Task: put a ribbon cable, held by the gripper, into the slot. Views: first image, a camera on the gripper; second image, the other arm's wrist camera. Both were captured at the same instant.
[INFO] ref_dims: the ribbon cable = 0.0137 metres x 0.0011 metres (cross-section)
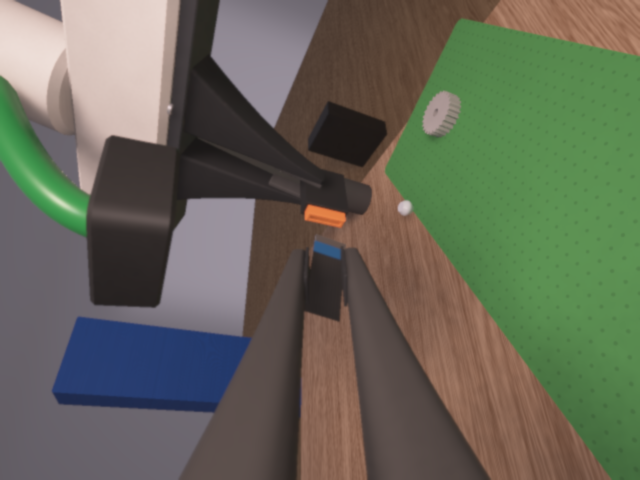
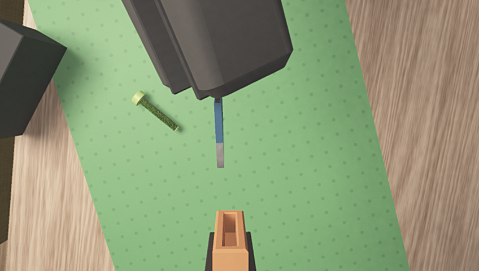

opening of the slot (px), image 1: (325, 220)
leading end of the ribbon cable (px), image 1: (330, 240)
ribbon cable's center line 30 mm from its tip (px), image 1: (324, 294)
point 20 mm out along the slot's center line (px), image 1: (328, 254)
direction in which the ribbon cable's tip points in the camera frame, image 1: [0.10, -0.68, 0.72]
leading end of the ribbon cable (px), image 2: (221, 152)
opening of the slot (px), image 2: (230, 227)
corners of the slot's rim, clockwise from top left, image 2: (224, 212), (235, 212), (237, 245), (223, 245)
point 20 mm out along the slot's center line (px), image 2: (229, 109)
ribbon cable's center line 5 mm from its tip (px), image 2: (219, 123)
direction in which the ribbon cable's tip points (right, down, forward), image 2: [0.03, 0.95, 0.30]
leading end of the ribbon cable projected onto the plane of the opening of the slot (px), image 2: (221, 224)
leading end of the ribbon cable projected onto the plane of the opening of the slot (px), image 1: (328, 219)
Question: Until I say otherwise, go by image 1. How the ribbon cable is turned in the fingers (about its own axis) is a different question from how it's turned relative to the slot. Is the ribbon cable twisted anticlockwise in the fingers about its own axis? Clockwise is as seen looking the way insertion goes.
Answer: no
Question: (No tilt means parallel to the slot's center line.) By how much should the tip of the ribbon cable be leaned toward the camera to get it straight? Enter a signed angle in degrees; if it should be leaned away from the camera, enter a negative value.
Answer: 6.0°
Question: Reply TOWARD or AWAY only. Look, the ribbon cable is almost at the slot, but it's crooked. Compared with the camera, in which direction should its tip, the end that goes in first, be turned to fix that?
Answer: TOWARD
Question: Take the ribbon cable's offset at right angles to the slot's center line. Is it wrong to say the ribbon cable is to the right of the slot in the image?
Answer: No
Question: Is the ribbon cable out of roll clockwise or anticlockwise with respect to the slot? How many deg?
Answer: anticlockwise, 0.5 deg
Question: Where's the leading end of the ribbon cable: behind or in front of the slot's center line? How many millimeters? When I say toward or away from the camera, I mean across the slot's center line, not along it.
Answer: in front, 1 mm
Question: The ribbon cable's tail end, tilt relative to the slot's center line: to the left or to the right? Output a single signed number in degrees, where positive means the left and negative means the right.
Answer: 8.2
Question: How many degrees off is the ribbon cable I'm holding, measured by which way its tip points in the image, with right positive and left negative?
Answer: 8.2°
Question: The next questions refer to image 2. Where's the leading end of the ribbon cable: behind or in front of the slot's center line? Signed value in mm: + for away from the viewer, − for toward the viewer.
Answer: 1
